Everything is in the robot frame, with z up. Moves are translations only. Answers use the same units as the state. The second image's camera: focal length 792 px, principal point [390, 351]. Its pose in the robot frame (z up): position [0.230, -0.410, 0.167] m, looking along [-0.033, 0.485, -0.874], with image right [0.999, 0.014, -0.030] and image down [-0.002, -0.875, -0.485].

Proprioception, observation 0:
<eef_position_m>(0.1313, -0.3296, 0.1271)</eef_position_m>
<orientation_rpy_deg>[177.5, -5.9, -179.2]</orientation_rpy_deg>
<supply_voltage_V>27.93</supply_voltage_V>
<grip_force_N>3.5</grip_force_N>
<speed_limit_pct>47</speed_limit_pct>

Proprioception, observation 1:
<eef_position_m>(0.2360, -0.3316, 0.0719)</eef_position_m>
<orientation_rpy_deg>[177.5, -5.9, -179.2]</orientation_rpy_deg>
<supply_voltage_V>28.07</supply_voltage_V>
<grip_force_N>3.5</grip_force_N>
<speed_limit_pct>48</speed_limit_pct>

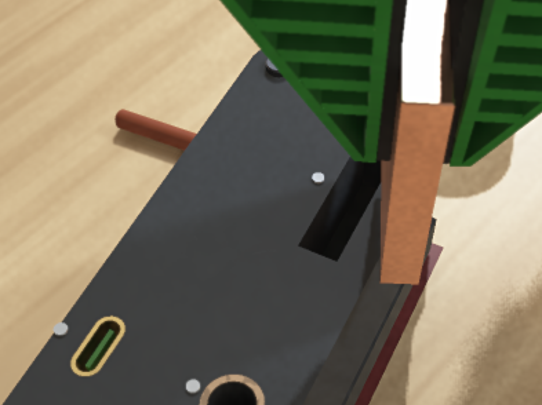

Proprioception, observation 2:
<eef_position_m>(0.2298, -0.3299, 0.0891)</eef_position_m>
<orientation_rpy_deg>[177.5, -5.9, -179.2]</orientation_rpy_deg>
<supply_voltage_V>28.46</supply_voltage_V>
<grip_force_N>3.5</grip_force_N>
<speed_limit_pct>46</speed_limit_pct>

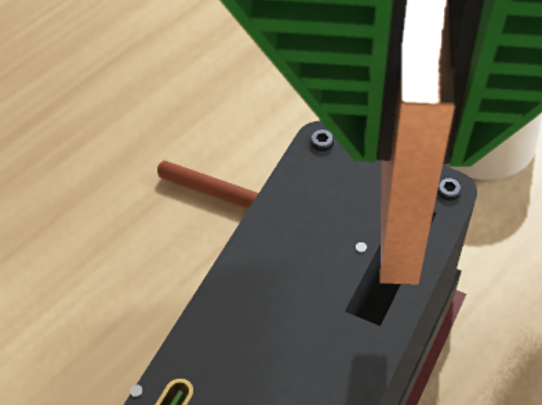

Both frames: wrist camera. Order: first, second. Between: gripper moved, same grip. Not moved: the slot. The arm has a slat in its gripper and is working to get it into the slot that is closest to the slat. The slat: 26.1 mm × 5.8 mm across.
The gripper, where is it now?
(0.2298, -0.3299, 0.0891)
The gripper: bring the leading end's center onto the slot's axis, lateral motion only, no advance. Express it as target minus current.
(0.0005, 0.0050, 0.0002)
